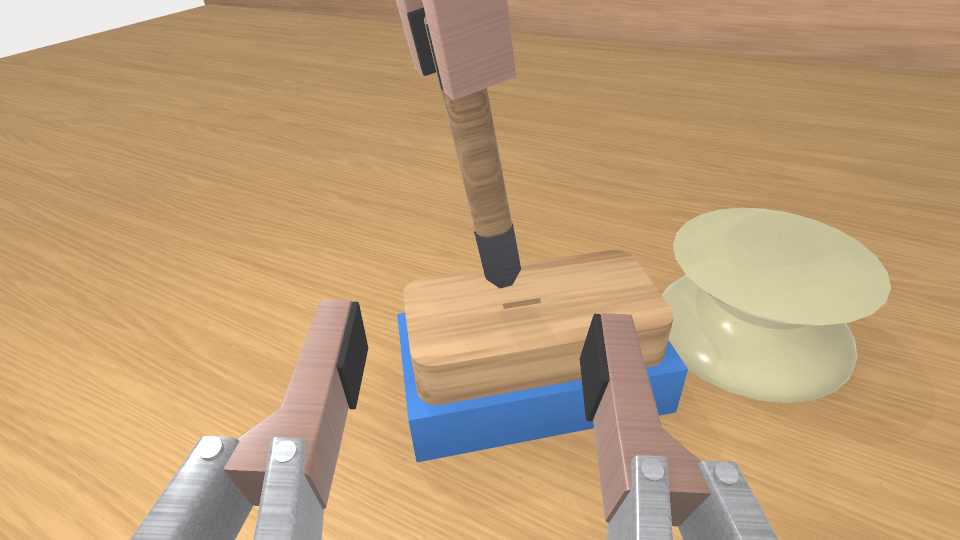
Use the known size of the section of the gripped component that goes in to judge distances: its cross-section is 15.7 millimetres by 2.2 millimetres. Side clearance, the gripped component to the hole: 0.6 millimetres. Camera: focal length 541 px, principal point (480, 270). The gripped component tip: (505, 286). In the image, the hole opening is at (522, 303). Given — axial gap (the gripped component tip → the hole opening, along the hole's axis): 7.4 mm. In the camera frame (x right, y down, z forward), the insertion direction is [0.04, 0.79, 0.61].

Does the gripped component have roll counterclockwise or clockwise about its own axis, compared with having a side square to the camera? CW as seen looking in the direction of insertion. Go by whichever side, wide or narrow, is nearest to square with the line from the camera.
Counterclockwise
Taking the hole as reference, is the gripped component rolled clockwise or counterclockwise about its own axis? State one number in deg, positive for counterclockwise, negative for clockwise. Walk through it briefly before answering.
Across its lower end, its midline runs from (499, 287) to (512, 284)
Matched to the hole, that would run from (499, 287) to (512, 284)
So it's rolled about 0°
=> 0
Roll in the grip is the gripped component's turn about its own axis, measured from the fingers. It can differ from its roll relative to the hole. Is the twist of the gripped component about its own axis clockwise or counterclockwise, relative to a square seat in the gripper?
Clockwise
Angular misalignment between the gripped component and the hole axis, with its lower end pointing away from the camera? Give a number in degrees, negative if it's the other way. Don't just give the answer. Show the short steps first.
If it were straight, the gripped component would be seen about 51° from end-on
It's seen about 48° from end-on
Its back end leans 51 - 48 = 3° closer to the camera, so its lower end points farther from the camera
=> 3
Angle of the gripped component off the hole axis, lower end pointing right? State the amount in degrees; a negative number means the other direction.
8
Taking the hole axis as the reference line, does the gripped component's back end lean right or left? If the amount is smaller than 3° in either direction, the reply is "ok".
Left
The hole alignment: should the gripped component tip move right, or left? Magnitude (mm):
Right, 7.0 mm
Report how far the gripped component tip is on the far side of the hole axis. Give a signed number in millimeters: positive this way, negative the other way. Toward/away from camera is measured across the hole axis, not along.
2.9
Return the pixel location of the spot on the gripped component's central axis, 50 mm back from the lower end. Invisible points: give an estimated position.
(485, 189)
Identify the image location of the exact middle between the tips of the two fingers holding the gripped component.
(462, 72)
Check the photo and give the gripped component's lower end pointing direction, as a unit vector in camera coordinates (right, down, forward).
[0.19, 0.75, 0.64]
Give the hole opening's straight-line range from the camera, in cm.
23.8 cm
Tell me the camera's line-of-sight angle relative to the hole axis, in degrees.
49°
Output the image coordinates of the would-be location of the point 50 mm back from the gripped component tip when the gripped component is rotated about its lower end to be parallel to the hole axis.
(504, 183)
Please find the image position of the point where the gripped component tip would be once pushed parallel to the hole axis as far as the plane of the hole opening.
(506, 299)
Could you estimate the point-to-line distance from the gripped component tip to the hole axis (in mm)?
7.6 mm
